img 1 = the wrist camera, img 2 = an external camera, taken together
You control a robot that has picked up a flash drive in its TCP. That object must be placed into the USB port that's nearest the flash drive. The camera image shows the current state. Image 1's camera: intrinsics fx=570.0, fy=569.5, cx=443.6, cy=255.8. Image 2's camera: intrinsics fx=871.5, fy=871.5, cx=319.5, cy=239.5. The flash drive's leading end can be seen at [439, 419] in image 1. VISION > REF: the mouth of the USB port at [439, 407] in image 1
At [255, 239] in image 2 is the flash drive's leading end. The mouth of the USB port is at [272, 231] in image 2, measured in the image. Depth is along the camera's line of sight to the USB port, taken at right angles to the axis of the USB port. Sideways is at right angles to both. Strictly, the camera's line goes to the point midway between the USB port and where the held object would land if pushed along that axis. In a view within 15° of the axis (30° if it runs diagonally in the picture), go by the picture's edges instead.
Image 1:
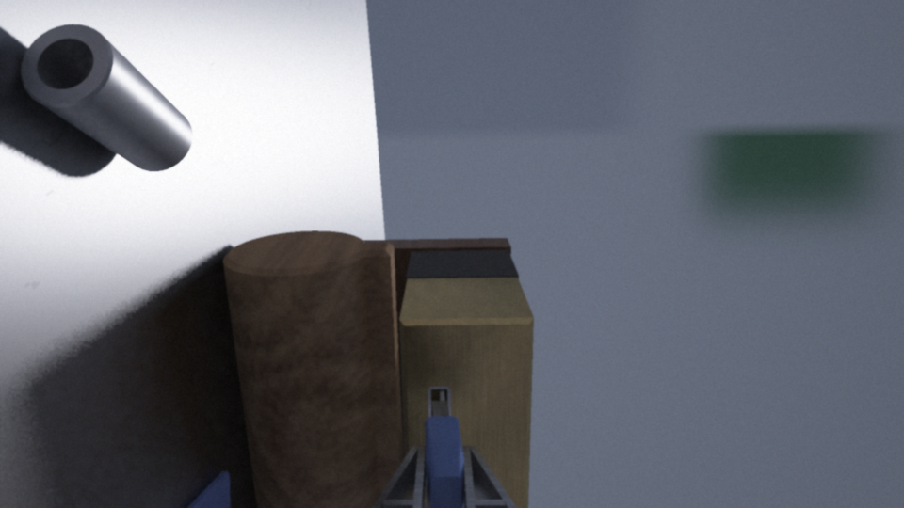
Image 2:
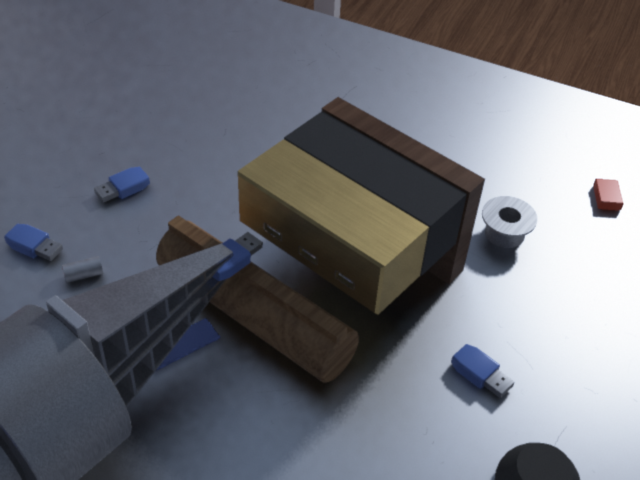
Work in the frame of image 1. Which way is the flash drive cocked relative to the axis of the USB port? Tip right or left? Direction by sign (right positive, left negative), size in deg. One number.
-2.8
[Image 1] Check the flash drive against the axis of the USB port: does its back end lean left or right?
Right
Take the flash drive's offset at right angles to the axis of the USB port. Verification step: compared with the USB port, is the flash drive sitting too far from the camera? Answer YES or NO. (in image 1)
NO
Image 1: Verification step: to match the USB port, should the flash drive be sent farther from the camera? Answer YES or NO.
YES
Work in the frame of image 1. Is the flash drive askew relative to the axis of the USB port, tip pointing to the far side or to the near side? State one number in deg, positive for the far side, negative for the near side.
0.3
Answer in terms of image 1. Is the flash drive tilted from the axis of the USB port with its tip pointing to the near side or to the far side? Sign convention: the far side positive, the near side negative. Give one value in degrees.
0.3
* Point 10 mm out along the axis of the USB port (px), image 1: [439, 425]
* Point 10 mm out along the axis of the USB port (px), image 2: [260, 241]
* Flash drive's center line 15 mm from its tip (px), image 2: [236, 252]
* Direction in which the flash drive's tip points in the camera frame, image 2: [0.66, -0.49, 0.57]
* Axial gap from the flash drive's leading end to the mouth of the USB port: 11.2 mm
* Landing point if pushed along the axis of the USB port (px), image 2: [269, 229]
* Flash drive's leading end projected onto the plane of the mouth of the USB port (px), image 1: [440, 398]
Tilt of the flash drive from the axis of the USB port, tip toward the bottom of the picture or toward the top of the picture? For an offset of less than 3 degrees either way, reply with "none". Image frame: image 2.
none
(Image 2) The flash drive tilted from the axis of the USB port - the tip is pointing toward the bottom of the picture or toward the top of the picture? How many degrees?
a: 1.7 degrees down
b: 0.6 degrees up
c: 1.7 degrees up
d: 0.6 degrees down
a
